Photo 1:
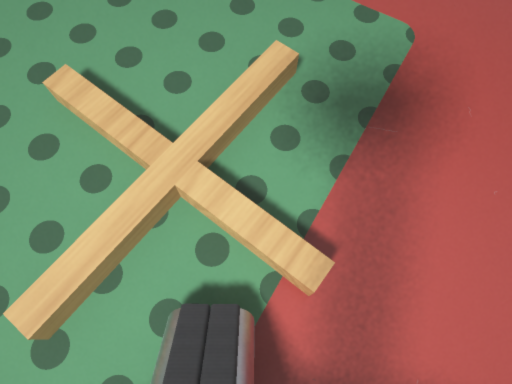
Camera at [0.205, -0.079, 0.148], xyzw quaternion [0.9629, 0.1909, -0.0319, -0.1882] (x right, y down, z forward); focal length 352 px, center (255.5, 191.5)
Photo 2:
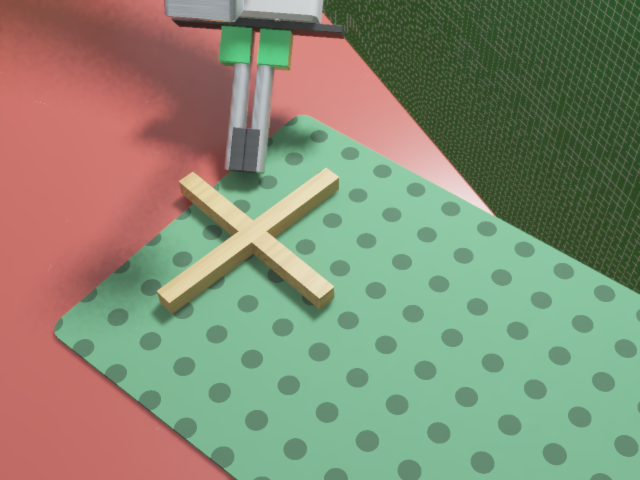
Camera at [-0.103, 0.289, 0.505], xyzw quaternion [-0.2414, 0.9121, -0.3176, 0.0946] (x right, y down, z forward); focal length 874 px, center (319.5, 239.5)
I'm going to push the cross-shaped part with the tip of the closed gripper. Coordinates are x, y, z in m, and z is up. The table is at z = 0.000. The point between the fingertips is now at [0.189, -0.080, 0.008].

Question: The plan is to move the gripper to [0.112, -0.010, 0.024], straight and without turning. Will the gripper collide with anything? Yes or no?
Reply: Yes
